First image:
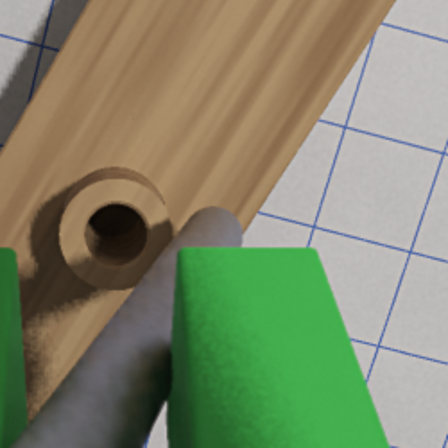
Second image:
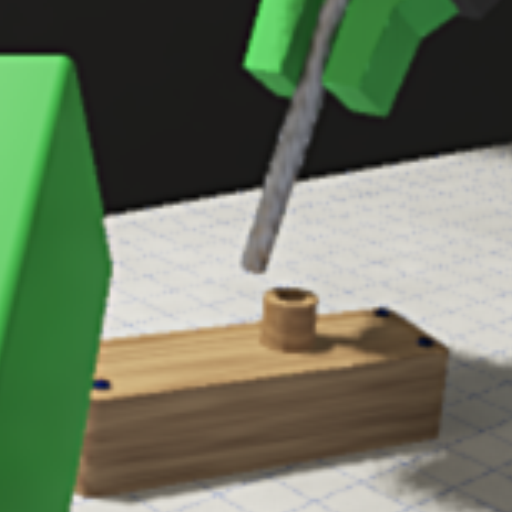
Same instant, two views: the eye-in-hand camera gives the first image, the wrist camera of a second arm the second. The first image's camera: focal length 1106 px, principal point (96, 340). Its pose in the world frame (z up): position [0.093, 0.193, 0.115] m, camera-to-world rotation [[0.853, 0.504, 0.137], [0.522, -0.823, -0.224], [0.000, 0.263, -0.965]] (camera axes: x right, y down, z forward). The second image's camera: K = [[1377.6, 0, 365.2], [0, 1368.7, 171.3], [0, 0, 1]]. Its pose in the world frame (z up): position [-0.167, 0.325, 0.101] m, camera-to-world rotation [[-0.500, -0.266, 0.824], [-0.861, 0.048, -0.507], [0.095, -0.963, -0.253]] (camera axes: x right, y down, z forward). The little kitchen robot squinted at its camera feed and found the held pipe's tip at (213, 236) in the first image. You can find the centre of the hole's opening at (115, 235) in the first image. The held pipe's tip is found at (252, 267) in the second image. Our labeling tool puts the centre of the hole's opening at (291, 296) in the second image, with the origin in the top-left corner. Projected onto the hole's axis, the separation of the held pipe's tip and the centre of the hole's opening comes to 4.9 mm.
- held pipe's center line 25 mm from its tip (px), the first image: (178, 291)
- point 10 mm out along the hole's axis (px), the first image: (117, 251)
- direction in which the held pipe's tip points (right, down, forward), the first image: [0.23, -0.29, 0.93]
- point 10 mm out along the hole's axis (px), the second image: (294, 256)
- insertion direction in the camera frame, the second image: [-0.10, 0.96, 0.25]
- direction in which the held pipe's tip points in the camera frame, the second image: [-0.31, 0.90, 0.31]
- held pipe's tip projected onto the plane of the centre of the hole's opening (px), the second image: (251, 286)
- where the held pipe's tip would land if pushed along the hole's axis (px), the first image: (208, 228)

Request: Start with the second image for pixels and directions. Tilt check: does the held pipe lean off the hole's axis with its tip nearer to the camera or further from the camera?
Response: further

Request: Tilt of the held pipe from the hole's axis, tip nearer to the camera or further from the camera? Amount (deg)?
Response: 4.9° further

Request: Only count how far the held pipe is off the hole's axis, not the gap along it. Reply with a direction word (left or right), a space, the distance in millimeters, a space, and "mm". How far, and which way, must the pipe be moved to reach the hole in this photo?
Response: right 9.8 mm

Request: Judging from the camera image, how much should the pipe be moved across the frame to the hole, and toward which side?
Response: 9.8 mm toward the right

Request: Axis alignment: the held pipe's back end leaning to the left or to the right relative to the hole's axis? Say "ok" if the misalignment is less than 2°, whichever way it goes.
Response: right

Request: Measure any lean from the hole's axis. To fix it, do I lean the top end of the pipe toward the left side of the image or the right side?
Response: Left side

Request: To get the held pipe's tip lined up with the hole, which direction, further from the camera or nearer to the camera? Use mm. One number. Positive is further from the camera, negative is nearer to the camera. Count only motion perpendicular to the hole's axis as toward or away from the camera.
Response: -4.9

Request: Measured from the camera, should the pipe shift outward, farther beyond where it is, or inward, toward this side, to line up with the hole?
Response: Inward
